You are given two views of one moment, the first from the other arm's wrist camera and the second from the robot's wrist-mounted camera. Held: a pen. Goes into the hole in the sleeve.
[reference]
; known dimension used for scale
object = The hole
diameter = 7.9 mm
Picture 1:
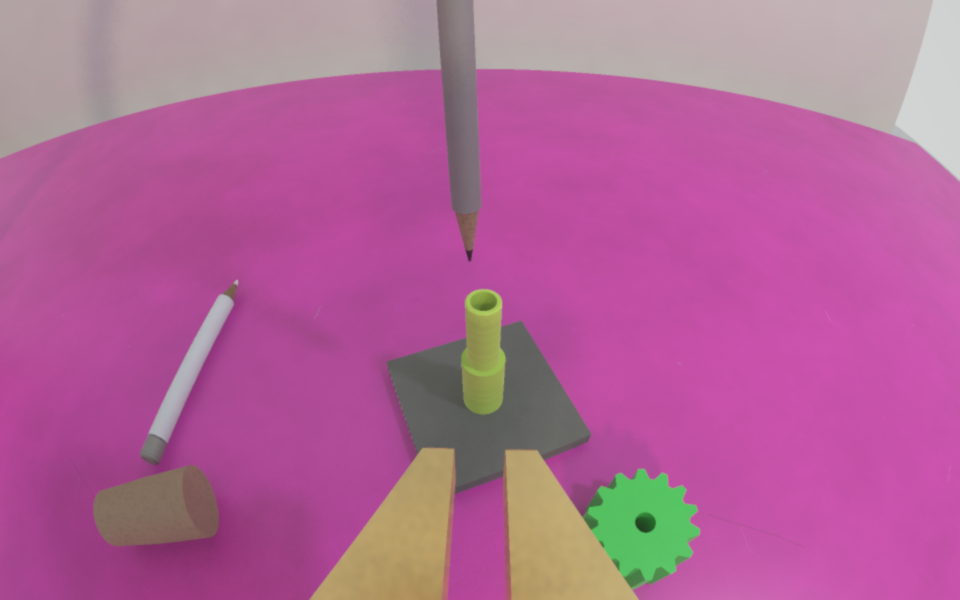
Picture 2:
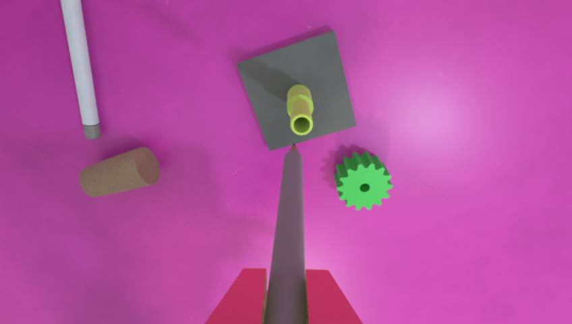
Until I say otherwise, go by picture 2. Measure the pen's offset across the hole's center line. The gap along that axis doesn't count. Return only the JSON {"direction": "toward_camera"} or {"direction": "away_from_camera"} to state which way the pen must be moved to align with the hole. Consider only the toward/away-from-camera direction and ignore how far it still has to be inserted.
{"direction": "toward_camera"}
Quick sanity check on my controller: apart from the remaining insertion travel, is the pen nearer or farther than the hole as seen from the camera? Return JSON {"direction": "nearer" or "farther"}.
{"direction": "farther"}
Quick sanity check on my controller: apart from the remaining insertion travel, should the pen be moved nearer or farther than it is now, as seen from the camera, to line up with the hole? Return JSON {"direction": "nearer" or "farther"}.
{"direction": "nearer"}
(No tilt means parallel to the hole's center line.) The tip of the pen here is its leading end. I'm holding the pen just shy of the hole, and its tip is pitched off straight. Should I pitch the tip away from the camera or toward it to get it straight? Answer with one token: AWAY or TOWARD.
TOWARD
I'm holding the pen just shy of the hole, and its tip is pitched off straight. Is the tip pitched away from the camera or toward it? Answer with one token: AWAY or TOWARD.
AWAY
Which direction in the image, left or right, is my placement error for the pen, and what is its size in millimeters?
Left, 3.9 mm
